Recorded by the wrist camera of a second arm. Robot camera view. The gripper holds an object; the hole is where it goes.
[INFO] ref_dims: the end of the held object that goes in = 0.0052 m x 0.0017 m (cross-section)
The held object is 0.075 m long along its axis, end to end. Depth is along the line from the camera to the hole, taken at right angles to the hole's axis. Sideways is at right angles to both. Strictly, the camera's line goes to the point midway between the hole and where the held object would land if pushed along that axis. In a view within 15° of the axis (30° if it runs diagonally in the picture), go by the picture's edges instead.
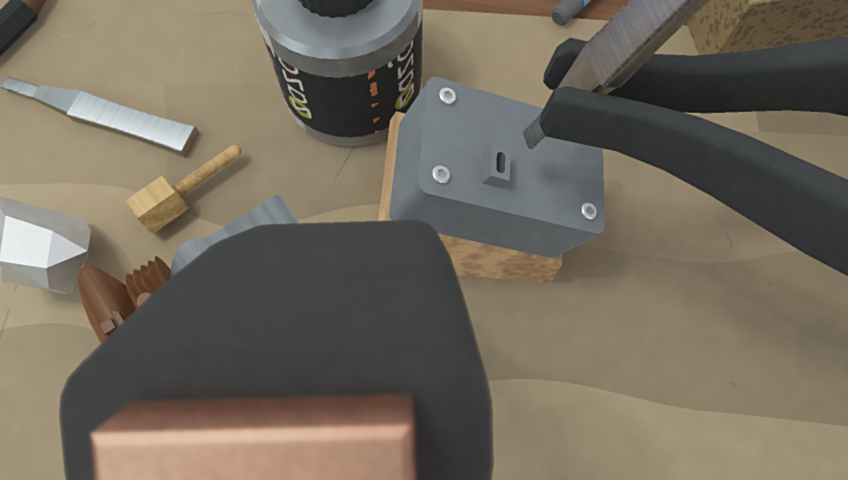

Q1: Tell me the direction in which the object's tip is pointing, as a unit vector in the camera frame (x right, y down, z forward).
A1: [-0.36, 0.38, 0.85]
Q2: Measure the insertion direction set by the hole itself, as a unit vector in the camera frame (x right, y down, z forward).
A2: [-0.35, 0.32, 0.88]
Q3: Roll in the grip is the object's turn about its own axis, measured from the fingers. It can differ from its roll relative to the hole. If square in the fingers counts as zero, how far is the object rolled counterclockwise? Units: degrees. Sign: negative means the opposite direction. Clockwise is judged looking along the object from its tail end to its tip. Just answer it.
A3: 24
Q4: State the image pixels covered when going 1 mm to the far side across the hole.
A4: 3.2
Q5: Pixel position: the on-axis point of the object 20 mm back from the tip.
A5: (575, 93)
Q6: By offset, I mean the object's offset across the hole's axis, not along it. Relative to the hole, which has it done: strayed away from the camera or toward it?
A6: away
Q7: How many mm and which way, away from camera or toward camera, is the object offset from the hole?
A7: 4 mm away from the camera.
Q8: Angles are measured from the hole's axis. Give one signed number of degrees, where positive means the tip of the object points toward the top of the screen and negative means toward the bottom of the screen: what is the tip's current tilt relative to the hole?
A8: -2
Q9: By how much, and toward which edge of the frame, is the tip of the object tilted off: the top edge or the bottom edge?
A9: 2° toward the bottom edge
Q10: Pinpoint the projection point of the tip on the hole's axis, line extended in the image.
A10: (517, 147)
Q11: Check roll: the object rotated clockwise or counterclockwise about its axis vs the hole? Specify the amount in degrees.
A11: 19° counterclockwise
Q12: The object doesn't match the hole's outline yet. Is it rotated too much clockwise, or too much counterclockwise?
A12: It's rotated too much counterclockwise.
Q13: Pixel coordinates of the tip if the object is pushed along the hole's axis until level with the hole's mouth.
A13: (511, 155)
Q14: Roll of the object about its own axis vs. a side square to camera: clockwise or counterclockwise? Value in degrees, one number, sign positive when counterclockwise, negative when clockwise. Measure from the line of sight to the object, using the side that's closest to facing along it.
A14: -34
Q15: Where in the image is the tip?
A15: (527, 140)
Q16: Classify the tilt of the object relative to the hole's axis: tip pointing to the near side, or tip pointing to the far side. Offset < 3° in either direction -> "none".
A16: near side
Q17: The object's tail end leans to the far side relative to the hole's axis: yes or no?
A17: yes
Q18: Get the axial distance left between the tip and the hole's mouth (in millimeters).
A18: 9
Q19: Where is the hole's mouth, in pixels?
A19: (500, 162)
